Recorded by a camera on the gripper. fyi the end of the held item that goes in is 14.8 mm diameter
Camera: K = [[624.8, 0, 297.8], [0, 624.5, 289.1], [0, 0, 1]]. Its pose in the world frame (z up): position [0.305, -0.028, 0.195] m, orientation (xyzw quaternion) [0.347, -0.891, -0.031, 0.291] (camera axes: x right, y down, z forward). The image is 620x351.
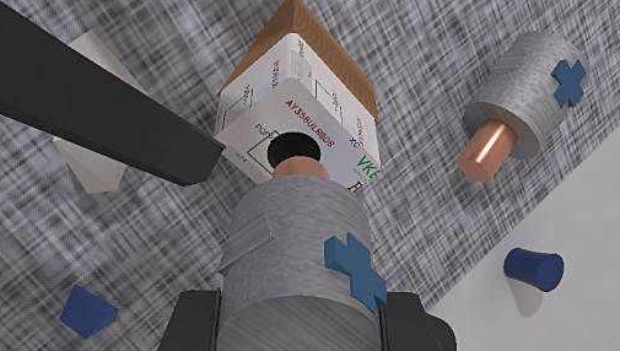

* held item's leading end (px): x=300, y=179
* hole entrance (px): x=293, y=154
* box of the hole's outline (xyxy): [266, 131, 320, 176]
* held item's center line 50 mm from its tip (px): x=298, y=335
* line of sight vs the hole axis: 36°
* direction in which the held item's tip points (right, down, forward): [0.01, -0.74, 0.67]
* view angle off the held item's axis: 38°
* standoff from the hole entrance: 25 mm
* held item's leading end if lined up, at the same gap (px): x=292, y=210
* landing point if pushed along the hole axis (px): x=301, y=124
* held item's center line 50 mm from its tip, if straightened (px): x=298, y=335
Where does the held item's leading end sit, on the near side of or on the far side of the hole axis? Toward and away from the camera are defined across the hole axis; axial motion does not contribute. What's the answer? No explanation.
near side
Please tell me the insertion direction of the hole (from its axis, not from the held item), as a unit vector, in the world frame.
[0.08, -0.67, -0.74]
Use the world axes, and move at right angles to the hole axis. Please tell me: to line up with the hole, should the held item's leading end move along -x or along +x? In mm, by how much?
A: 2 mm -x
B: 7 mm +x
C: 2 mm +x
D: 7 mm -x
D
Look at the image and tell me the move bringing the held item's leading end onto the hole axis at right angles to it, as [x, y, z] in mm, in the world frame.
[-7.1, 5.4, -5.7]
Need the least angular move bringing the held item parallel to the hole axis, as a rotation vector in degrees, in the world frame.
[0, 0, 0]
